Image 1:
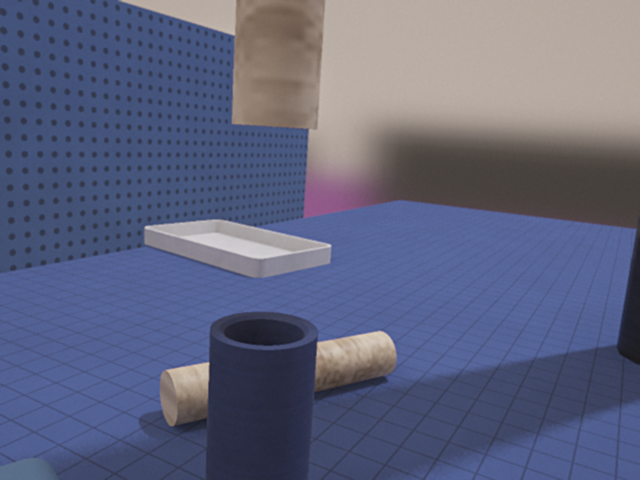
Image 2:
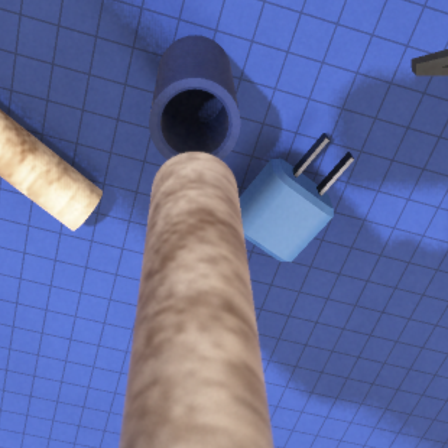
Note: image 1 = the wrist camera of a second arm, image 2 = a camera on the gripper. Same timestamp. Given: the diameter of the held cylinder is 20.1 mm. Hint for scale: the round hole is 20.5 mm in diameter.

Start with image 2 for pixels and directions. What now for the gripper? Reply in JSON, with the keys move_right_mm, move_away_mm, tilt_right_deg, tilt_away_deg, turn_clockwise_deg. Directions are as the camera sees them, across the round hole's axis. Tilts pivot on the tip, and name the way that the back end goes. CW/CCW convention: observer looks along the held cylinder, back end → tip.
{"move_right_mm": 0.0, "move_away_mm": 0.1, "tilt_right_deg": 0, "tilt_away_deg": 0, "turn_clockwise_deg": 0}
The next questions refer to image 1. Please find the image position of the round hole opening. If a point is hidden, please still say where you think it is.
(264, 328)
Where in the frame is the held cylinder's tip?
(275, 126)
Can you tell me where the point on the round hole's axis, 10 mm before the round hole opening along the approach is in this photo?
(266, 290)
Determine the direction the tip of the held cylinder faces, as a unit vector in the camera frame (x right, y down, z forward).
[-0.06, 0.98, 0.19]
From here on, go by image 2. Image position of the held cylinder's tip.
(194, 193)
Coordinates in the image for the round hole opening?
(194, 125)
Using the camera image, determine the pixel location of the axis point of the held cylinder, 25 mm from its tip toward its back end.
(194, 243)
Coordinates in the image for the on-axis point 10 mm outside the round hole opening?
(194, 136)
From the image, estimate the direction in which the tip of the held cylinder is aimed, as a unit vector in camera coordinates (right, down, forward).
[0.00, -0.57, 0.82]
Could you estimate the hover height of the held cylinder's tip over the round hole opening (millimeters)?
50.3
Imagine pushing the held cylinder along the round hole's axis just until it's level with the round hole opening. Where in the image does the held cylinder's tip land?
(194, 124)
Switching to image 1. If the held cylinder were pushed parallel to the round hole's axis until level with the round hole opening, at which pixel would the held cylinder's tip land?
(265, 328)
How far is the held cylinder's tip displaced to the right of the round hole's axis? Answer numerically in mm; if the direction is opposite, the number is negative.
+0.1
